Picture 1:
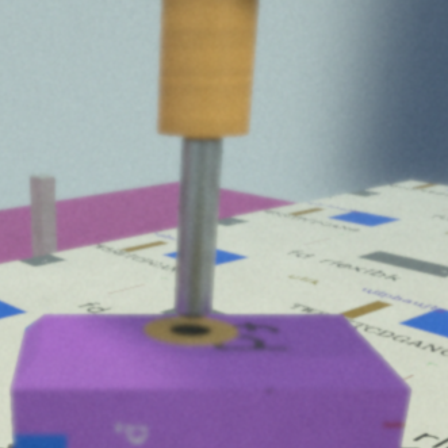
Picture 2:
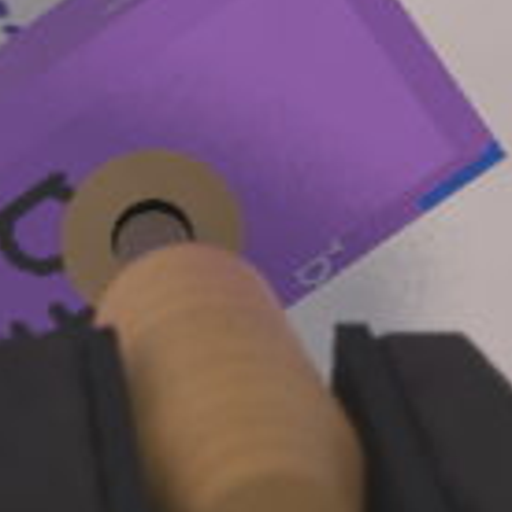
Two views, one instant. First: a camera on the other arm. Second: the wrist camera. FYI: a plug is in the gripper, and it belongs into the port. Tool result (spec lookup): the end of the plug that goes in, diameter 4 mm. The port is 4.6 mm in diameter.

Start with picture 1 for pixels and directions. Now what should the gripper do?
It's lined up and straight, so guide it straight in.
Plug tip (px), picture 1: (192, 314)
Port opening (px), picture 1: (190, 330)
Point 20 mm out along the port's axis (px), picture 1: (201, 130)
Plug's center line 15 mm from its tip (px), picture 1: (200, 165)
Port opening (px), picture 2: (152, 239)
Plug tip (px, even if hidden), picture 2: (151, 245)
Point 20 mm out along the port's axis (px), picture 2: (193, 337)
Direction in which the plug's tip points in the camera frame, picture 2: [0.01, -0.27, 0.96]
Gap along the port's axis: 1.8 mm
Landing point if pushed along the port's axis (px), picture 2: (148, 237)
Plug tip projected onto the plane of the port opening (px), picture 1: (191, 331)

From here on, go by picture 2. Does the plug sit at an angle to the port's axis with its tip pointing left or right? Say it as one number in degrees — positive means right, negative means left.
0.0
